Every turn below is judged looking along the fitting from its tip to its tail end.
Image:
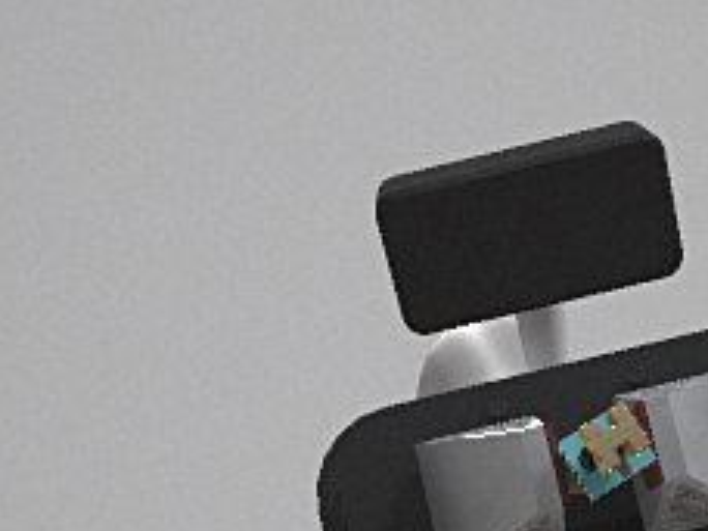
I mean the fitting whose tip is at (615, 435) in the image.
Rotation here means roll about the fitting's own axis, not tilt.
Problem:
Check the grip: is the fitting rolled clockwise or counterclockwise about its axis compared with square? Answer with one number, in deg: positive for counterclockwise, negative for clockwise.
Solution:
19
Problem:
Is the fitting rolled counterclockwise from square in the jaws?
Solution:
yes
